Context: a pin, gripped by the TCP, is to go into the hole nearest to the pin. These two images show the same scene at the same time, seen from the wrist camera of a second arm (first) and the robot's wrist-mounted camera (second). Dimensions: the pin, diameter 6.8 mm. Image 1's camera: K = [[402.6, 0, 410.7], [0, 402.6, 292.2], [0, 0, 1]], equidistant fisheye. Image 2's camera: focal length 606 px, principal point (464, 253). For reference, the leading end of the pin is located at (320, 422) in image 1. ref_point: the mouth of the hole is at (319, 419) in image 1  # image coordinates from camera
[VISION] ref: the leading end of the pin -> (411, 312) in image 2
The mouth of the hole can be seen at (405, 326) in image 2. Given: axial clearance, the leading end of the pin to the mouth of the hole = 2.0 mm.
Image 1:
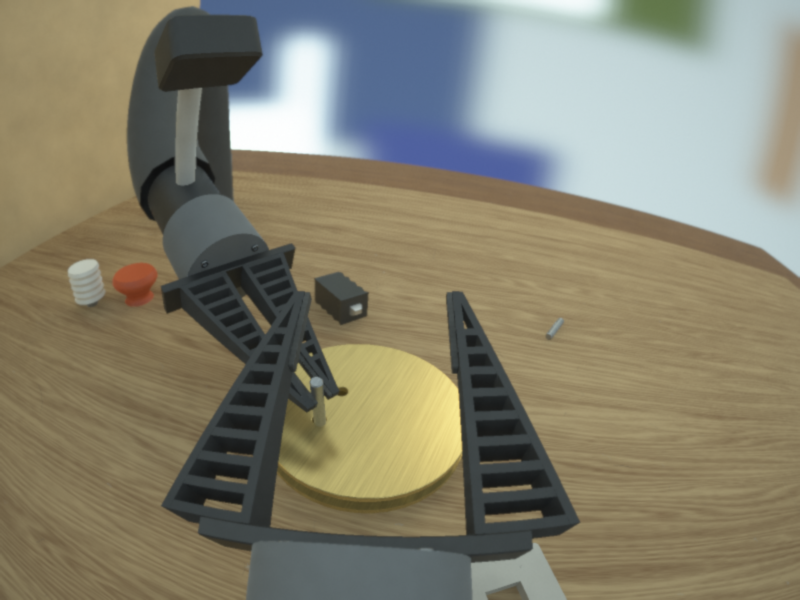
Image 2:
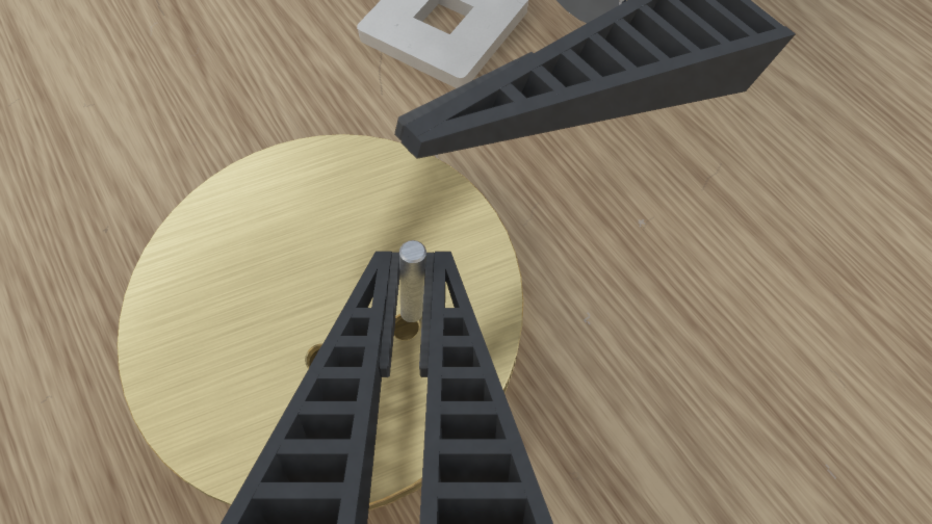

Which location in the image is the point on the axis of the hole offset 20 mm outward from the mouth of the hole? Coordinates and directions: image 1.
(317, 394)

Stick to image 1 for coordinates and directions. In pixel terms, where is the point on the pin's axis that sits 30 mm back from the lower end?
(316, 389)

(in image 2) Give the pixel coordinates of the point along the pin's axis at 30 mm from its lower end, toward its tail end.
(412, 262)

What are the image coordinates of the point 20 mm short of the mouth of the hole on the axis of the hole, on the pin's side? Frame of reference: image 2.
(397, 302)

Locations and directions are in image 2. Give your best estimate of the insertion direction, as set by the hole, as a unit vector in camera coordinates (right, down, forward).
[0.02, 0.44, 0.90]

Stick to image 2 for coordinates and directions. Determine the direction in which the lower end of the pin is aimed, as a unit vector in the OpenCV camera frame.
[-0.08, 0.52, 0.85]

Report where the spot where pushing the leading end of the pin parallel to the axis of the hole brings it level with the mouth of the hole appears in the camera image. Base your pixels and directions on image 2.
(412, 315)

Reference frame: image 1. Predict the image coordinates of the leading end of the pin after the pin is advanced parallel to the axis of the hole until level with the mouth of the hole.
(320, 424)

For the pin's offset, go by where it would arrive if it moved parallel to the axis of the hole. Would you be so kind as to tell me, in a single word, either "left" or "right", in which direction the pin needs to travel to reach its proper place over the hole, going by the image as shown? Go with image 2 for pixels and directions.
left

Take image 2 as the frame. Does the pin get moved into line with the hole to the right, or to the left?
left

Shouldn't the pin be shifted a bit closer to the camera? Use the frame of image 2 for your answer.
Yes

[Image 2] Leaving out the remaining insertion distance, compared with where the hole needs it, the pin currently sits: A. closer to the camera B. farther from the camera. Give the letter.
B

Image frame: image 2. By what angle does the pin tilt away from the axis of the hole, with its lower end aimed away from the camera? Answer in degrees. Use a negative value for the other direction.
-3

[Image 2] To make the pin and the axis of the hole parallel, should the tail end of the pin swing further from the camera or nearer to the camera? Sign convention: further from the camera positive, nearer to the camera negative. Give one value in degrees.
-3
